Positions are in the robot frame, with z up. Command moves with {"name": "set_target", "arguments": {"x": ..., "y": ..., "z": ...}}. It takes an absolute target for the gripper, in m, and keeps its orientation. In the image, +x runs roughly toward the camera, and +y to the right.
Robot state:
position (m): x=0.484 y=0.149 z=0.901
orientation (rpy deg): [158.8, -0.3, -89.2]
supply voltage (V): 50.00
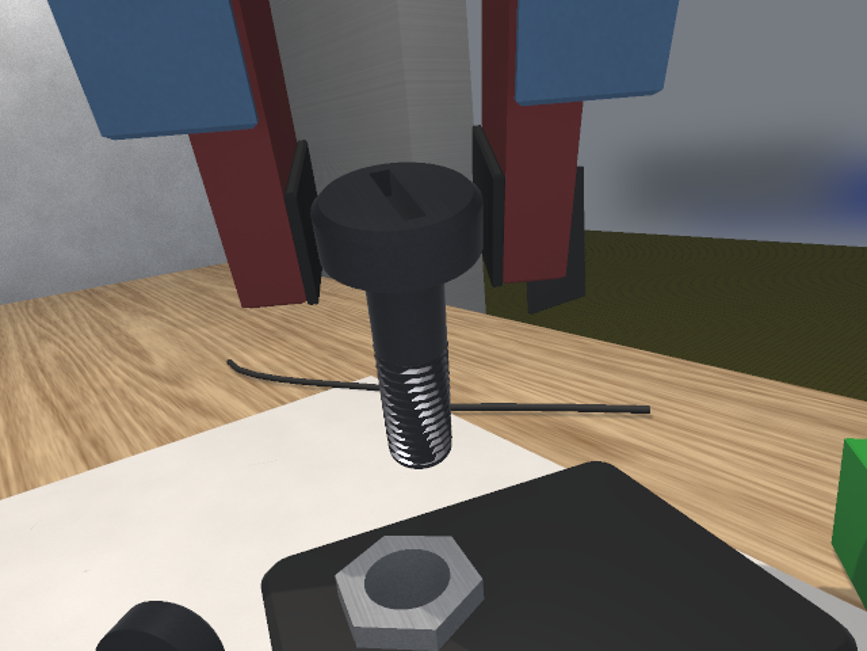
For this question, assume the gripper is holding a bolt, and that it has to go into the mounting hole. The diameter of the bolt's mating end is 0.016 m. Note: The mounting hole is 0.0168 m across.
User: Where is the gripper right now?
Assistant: x=0.484 y=0.149 z=0.901
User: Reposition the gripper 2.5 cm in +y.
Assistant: {"name": "set_target", "arguments": {"x": 0.484, "y": 0.174, "z": 0.901}}
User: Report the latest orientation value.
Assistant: [158.8, -0.3, -89.2]
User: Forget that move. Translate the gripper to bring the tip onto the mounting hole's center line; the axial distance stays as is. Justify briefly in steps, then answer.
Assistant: Now at x=0.484 y=0.149 z=0.901
Move by x=0.034 y=-0.005 z=0.000
x: 0.484 + 0.034 = 0.518
y: 0.149 - 0.005 = 0.144
z: 0.901 + 0.000 = 0.901
Answer: {"name": "set_target", "arguments": {"x": 0.518, "y": 0.144, "z": 0.901}}
